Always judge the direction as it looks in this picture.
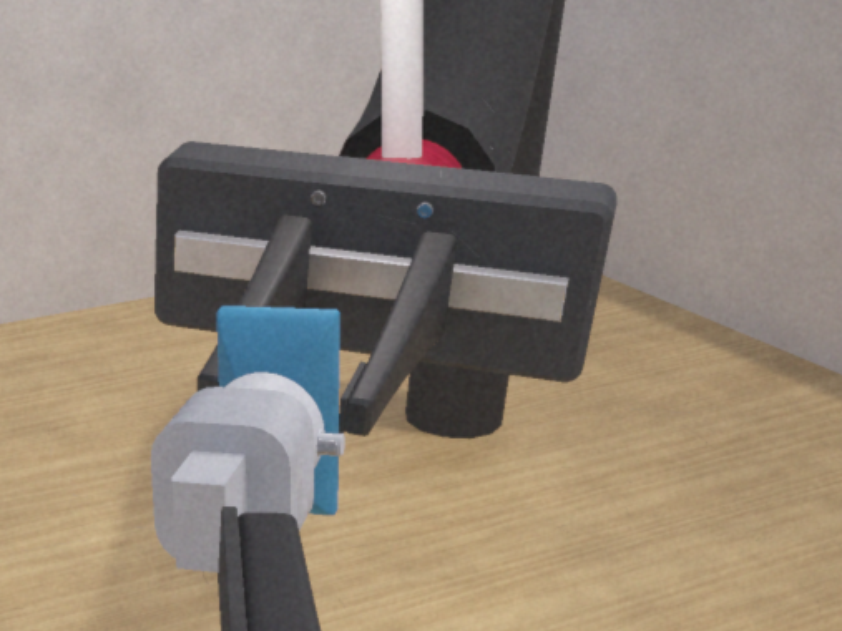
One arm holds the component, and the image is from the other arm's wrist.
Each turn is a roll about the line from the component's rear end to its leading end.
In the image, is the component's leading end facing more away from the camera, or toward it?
Toward
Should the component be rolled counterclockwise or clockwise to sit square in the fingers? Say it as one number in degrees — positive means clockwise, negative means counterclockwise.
6
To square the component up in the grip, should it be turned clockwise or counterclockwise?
Clockwise
